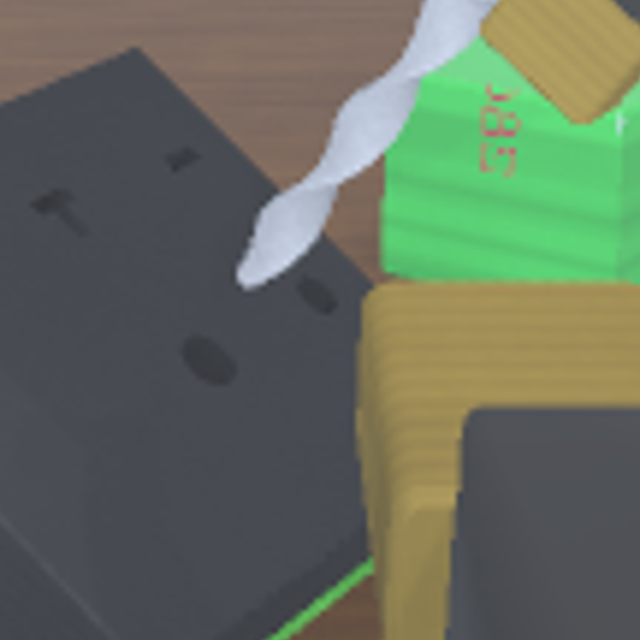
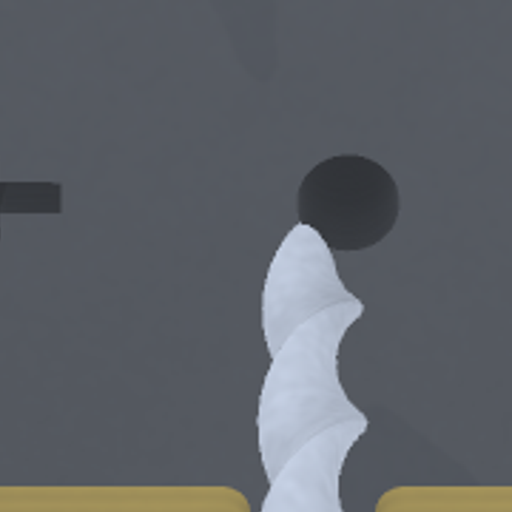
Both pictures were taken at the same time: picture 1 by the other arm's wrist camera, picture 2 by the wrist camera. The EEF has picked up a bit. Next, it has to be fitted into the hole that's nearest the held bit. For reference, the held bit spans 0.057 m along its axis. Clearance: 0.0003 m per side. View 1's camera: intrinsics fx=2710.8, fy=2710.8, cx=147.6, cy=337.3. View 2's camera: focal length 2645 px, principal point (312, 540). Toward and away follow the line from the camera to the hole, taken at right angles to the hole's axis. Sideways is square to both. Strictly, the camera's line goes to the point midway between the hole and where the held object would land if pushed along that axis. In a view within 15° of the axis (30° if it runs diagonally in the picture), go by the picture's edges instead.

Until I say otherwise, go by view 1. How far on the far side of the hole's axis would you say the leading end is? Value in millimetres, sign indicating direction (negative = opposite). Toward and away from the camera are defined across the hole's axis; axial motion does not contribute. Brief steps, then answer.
View 1: leading end at (251, 272), hole at (208, 360)
View 2: leading end at (312, 267), hole at (348, 203)
Let g be the gap along the axis, d the offset away from view 1's camera, and s the offset to the right in view 1
s ≈ -1.7 mm
In view 1 it looks 7.5 mm out along the axis: 0.81 g + 0.59 d = 7.5
In view 2 it looks 3.0 mm out along the axis: 0.38 g - 0.91 d - 0.15 s = 3.0
Solving: g = 8.8 mm, d = 0.7 mm
Answer: +0.7
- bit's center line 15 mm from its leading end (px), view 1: (353, 142)
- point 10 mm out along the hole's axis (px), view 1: (273, 279)
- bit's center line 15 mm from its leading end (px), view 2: (312, 408)
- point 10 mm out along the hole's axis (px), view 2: (350, 284)
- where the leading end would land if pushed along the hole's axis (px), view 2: (312, 196)
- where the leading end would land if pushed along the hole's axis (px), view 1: (195, 343)
